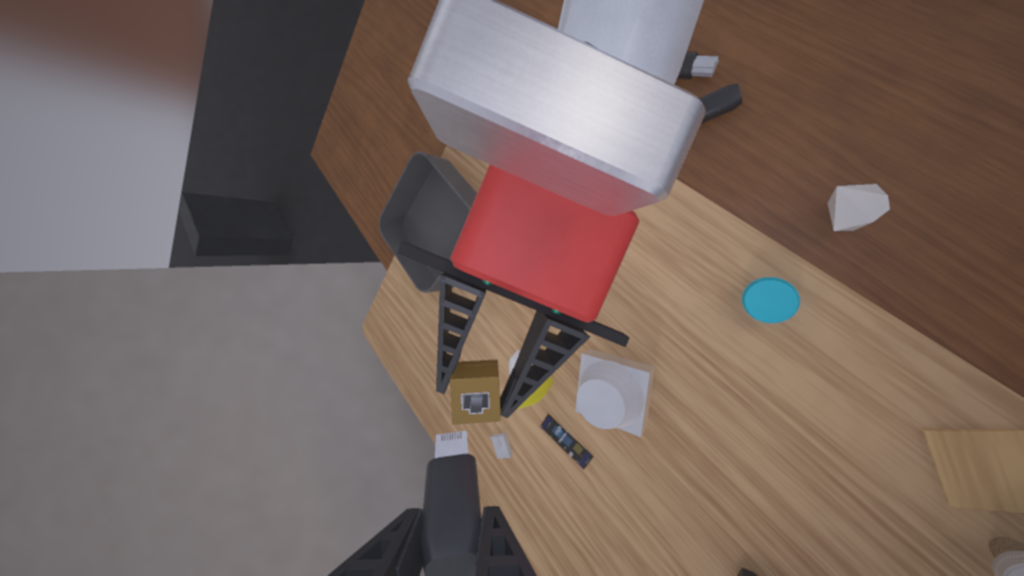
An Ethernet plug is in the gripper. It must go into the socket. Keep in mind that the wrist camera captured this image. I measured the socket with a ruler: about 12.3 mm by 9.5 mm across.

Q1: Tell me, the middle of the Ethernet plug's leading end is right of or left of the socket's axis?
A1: Left

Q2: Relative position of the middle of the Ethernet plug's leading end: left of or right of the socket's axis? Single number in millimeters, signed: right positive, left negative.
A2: -8

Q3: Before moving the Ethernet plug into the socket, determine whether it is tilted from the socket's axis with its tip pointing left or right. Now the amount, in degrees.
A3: Left, 7 degrees

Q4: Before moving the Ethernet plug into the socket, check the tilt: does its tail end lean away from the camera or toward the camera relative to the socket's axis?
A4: Away

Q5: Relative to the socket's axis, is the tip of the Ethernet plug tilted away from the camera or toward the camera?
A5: Toward

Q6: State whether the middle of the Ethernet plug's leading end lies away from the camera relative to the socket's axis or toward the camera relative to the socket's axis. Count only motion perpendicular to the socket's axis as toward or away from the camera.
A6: Away

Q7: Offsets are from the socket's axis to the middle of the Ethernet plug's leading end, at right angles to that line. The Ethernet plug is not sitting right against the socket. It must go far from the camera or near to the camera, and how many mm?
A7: Near to the camera, by 2 mm.
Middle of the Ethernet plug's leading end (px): (452, 439)
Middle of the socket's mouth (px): (475, 401)
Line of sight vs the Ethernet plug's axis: 41 degrees
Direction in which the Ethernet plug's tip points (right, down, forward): [-0.18, -0.26, 0.95]
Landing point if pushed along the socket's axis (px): (458, 404)
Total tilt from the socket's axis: 11 degrees
